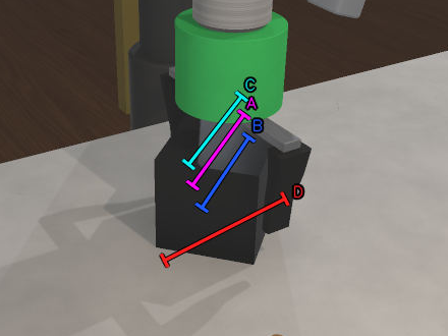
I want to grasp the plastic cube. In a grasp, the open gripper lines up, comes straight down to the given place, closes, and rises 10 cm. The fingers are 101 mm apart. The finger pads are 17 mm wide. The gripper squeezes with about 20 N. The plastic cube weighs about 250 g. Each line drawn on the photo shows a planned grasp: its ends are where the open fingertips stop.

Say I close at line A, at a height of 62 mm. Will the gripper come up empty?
No
